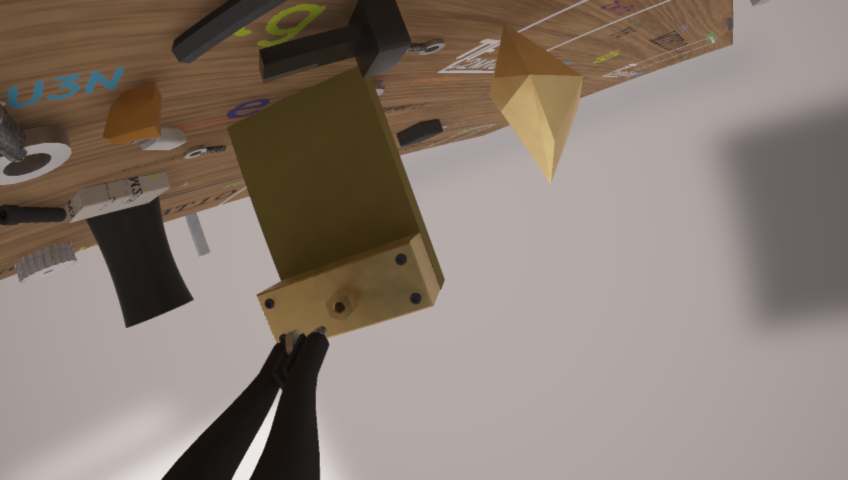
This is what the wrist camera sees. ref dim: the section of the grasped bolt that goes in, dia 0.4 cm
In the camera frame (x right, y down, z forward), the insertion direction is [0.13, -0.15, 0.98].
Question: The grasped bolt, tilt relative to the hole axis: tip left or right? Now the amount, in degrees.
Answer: Can't tell exactly from this view: somewhere between 27° left and 13° right. I'd look again from closer, or from another side.
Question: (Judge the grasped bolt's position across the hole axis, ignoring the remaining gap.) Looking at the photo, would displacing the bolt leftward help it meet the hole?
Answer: No
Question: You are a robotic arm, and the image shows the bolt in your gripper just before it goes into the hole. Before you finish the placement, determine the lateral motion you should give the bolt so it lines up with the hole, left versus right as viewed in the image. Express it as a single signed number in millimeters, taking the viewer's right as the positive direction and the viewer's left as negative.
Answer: +2.5 mm
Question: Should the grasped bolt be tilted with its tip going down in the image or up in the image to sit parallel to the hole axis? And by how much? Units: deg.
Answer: Unclear from this view: probably between 27° up and 13° down. I'd look again from closer, or from another side.
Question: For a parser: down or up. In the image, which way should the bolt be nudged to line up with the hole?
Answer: up
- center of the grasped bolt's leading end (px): [322, 330]
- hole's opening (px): [339, 307]
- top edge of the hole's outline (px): [338, 302]
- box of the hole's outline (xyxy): [333, 302, 344, 312]
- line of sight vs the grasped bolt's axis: 26°
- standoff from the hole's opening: 1.40 cm
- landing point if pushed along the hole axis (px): [333, 319]
